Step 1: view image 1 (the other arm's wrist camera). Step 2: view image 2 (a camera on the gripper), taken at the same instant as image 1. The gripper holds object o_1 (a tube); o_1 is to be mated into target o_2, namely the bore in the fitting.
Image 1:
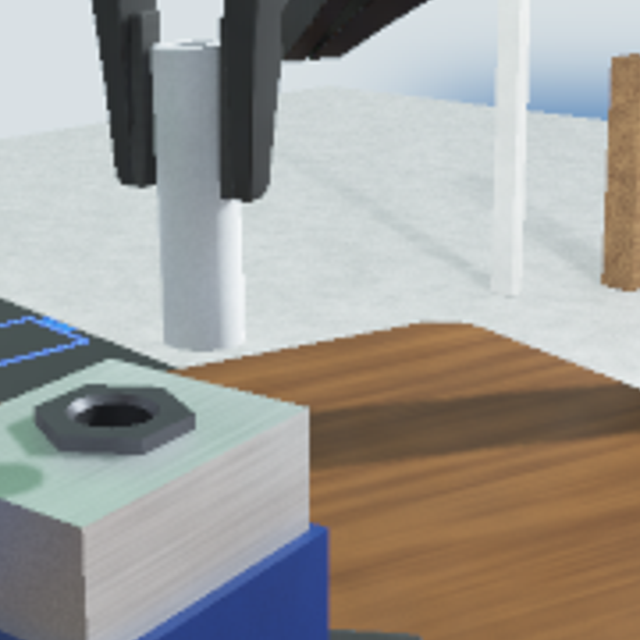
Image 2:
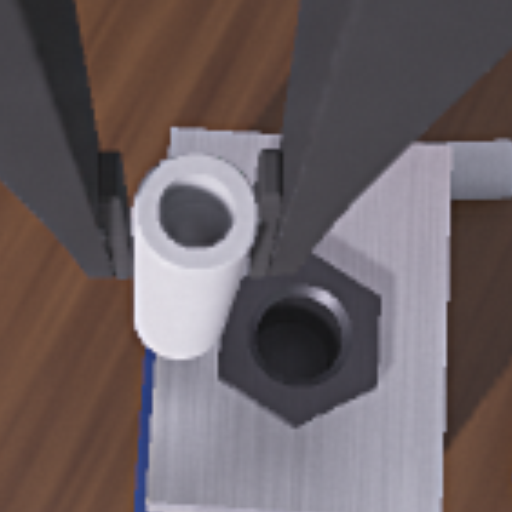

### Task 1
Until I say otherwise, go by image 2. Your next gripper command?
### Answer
Shift the tube 18.5 mm right. Then guide it straight in.
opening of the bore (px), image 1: [112, 410]
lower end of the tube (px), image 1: [203, 339]
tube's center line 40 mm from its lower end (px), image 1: [194, 91]
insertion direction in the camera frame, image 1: [0.05, 0.97, 0.23]
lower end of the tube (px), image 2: [180, 313]
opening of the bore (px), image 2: [300, 335]
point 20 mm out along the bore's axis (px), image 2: [315, 303]
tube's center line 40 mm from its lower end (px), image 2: [193, 232]
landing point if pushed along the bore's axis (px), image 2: [179, 338]
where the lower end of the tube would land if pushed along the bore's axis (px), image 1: [205, 431]
